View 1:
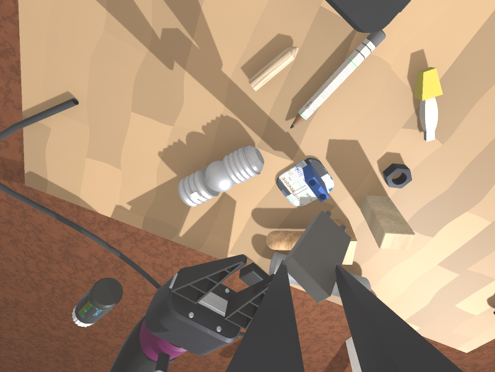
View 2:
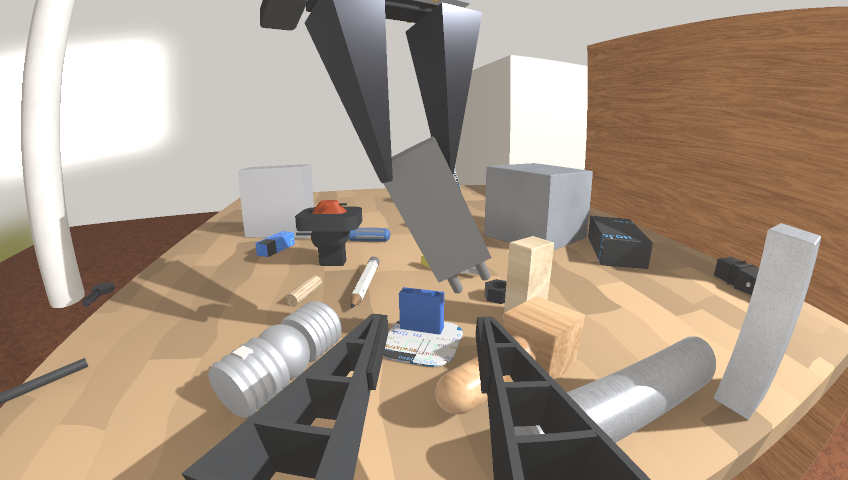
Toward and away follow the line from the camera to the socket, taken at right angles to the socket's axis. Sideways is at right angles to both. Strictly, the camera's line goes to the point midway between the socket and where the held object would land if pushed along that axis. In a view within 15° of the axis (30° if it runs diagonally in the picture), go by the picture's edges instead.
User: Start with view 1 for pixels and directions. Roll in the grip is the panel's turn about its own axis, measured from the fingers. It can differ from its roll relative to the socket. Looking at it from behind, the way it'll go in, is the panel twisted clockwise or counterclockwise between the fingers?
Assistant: clockwise
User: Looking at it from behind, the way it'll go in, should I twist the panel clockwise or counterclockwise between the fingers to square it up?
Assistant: counterclockwise
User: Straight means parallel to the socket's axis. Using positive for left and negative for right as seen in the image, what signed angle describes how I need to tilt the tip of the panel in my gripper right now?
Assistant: 20°
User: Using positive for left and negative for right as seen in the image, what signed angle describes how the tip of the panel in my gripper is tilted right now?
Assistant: -20°
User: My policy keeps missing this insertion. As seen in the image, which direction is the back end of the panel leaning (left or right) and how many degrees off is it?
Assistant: Left, 20 degrees
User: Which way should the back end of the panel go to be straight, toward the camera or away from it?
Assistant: Away from the camera, by 18°.
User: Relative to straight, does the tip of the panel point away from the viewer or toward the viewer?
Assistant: away
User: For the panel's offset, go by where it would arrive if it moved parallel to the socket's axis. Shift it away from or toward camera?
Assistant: Toward
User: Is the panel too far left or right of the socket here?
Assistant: right
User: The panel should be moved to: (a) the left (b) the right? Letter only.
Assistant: a
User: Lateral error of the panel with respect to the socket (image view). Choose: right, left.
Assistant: Right
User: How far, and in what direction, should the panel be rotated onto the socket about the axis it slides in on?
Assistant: 20 degrees clockwise
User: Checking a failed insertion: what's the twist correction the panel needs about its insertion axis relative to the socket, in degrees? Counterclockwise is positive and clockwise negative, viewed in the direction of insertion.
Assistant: -20°
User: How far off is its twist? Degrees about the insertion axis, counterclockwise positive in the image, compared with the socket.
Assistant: +20
